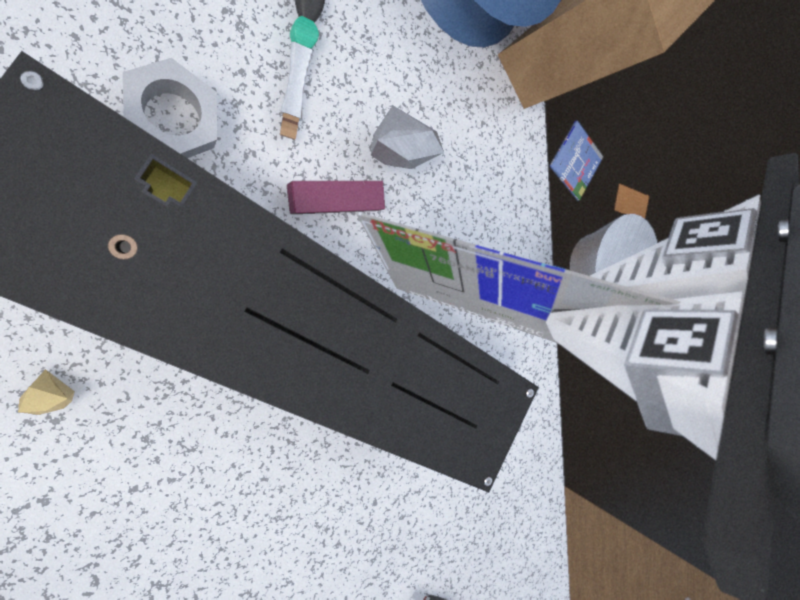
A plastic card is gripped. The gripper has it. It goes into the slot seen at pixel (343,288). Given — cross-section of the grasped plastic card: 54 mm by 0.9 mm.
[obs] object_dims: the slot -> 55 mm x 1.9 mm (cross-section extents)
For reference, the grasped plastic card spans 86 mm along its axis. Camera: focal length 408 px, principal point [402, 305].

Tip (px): [379, 256]
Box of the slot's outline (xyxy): [280, 248, 397, 322]
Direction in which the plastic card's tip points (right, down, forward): [-0.89, -0.31, 0.33]
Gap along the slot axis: 17.5 mm
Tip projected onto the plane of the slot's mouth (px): [360, 255]
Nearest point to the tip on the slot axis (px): [360, 292]
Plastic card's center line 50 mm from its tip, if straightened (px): [465, 259]
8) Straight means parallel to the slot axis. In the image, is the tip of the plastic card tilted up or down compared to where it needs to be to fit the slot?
up
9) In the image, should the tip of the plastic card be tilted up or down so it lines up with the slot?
down
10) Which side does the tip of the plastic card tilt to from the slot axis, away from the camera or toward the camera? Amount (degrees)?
Toward, 40.4 degrees
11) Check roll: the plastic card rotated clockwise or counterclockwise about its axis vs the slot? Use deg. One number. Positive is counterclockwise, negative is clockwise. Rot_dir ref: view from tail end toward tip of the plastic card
-3.7
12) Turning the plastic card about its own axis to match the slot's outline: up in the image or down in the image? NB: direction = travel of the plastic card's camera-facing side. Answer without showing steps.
Down
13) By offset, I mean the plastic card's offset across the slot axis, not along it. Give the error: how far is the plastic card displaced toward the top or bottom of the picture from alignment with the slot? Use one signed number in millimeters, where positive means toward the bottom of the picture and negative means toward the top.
-13.5 mm
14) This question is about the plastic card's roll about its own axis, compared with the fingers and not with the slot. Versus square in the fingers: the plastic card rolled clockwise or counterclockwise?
Counterclockwise
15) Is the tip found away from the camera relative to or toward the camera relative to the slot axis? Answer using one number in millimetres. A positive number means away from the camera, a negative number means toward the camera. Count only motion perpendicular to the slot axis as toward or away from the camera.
5.5
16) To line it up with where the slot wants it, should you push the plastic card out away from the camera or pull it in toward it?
Pull in
